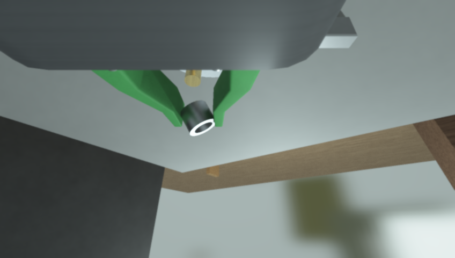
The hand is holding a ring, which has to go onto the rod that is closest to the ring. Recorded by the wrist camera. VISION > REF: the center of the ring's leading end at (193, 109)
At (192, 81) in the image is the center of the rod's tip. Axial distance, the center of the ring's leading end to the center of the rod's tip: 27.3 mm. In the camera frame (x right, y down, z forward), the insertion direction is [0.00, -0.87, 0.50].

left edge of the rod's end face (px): (184, 79)
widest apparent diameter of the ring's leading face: 29 px
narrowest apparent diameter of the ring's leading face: 13 px
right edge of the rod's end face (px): (200, 82)
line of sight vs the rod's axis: 46 degrees
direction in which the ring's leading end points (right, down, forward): [-0.50, -0.83, 0.25]
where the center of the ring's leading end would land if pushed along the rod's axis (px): (196, 81)
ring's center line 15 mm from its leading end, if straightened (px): (191, 127)

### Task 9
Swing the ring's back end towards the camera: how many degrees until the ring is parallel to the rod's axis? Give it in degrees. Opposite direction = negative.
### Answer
4

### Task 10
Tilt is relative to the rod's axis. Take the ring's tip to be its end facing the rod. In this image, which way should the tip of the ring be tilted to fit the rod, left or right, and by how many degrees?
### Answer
Right, 32 degrees

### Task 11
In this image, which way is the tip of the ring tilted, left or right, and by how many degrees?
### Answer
Left, 32 degrees
